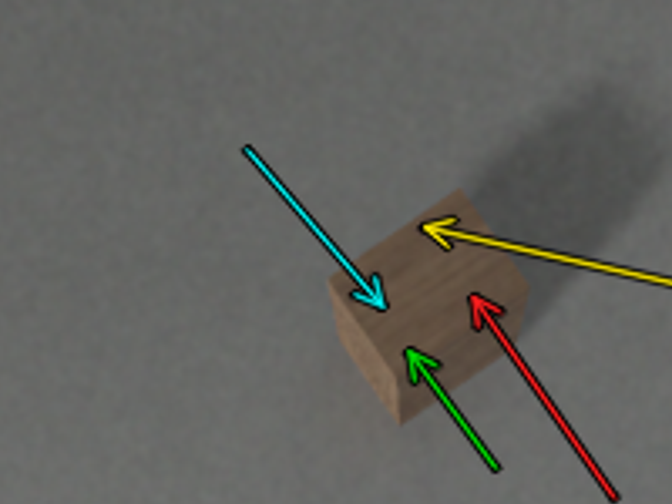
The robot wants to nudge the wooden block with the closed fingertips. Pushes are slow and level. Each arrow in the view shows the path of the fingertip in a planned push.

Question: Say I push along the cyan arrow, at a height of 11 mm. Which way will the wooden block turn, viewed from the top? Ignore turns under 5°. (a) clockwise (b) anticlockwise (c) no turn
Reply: b
